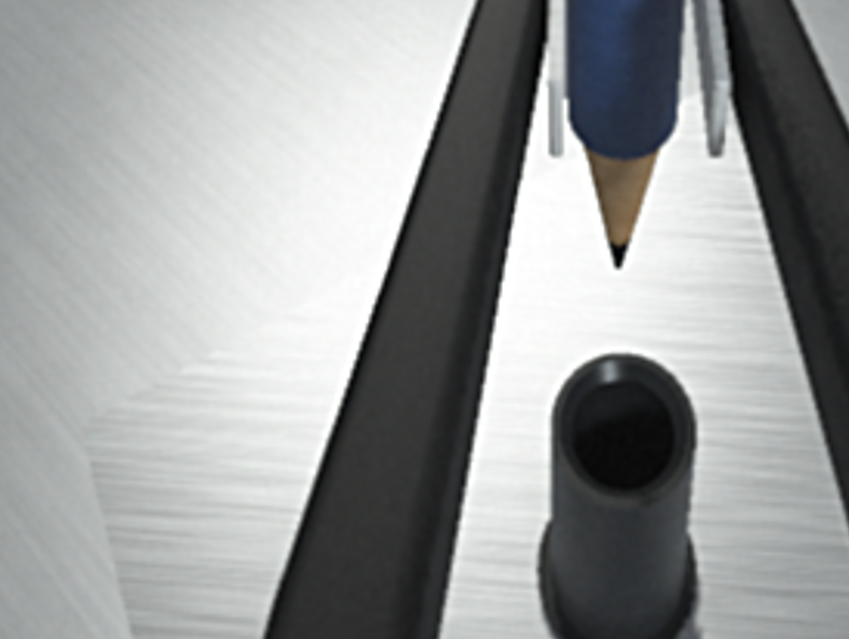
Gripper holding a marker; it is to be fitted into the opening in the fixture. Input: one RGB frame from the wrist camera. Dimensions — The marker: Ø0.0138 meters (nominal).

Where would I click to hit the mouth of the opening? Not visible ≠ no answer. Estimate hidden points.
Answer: [623, 426]
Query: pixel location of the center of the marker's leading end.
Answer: [618, 265]
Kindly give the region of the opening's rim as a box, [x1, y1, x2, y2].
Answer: [571, 372, 675, 484]
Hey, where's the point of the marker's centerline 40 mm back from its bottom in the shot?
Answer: [623, 64]
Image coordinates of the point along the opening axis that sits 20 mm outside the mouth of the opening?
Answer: [627, 338]
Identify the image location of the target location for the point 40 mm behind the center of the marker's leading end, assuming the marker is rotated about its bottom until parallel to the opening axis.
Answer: [626, 56]
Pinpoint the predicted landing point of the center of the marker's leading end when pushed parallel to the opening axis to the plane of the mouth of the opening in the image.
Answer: [614, 351]
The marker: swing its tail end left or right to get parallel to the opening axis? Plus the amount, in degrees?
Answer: 0°
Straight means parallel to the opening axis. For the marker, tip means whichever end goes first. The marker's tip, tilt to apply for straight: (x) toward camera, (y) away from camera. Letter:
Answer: x
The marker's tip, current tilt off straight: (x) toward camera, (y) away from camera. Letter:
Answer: y
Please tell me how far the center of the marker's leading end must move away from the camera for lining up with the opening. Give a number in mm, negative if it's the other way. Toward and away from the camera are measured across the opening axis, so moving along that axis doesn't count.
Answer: -10.0
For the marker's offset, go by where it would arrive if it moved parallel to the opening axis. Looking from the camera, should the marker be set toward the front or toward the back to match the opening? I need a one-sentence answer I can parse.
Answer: It should be set toward the front.
